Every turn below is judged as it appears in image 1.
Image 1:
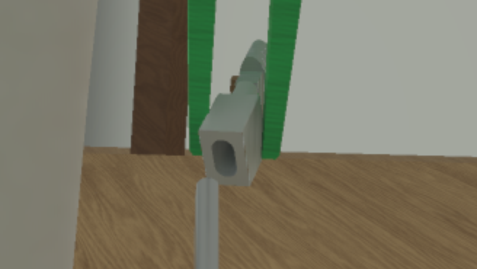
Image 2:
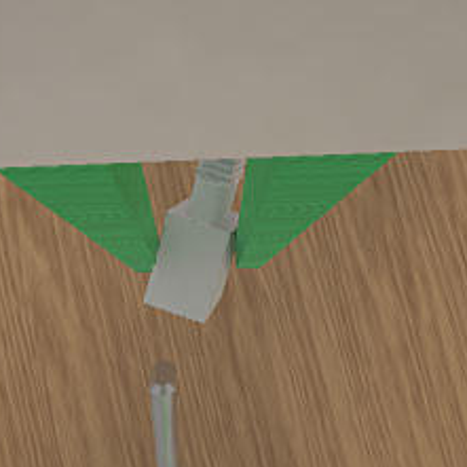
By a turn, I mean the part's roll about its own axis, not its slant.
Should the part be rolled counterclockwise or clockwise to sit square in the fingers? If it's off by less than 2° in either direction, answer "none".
Clockwise
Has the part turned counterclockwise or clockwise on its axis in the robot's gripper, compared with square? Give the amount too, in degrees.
Counterclockwise, 13.0°
